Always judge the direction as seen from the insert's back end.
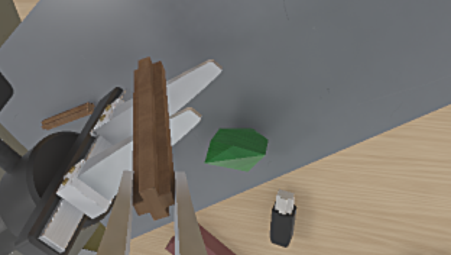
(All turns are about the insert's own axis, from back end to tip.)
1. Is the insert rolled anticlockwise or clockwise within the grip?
anticlockwise
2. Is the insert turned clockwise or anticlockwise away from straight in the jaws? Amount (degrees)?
anticlockwise, 23°
